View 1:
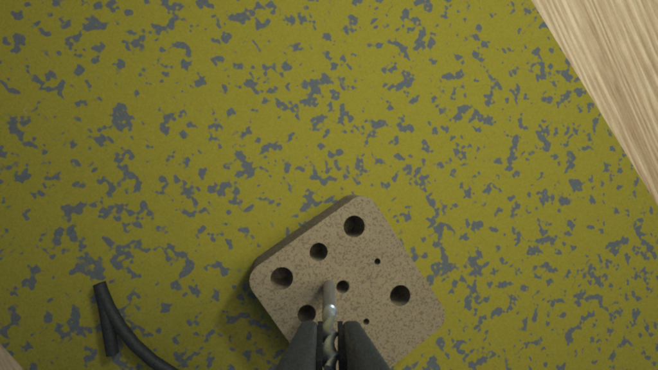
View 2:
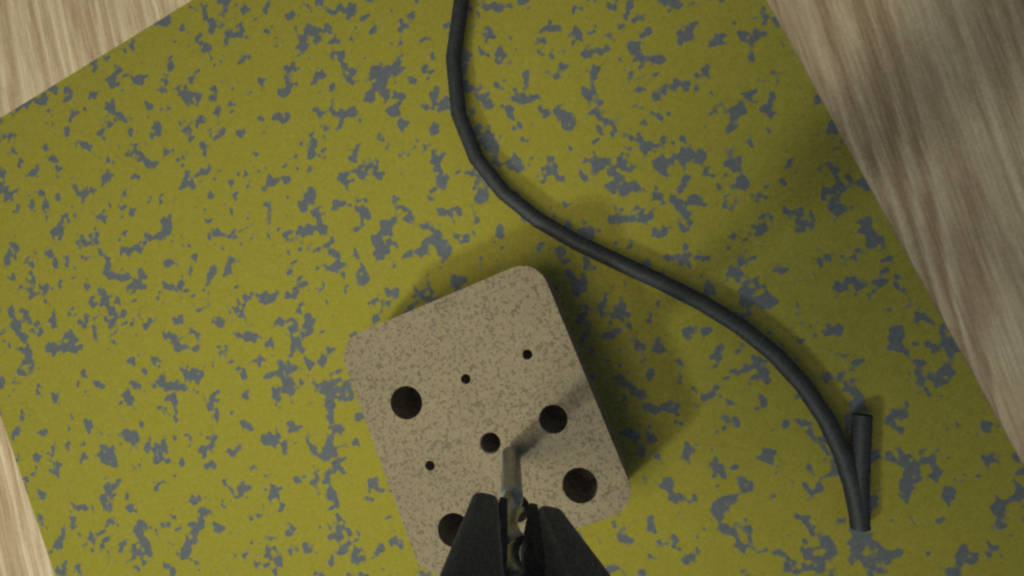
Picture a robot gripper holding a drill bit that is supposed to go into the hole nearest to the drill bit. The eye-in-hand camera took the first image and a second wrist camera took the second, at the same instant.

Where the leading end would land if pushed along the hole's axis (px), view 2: (511, 453)
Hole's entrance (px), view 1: (342, 287)
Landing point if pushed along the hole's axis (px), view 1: (328, 284)
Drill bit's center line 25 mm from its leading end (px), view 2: (511, 482)
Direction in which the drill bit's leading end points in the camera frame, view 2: [0.00, 0.00, 1.00]
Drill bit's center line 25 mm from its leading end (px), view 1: (329, 302)
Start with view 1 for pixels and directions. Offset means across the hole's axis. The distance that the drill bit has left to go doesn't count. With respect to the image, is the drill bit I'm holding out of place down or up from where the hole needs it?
up
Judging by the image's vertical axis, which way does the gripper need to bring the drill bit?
Down
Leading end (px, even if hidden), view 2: (510, 454)
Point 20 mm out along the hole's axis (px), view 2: (477, 459)
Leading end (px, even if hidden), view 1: (328, 285)
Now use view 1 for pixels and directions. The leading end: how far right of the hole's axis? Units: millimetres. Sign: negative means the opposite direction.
-7.7
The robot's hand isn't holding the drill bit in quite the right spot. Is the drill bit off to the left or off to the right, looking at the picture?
It's off to the left.
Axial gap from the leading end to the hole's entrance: 1.5 mm
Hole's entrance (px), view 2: (490, 442)
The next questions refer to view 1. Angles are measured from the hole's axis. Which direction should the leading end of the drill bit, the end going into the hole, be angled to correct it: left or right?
left
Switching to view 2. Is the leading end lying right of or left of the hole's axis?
Right
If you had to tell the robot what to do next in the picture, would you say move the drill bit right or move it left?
I'd say move it left.
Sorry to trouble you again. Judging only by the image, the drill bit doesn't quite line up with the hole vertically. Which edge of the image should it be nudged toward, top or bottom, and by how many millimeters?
Top, 3.3 mm
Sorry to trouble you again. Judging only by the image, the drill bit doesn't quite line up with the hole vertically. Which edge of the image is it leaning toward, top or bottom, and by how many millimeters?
Bottom, 3.3 mm
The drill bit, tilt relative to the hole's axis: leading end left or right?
Left
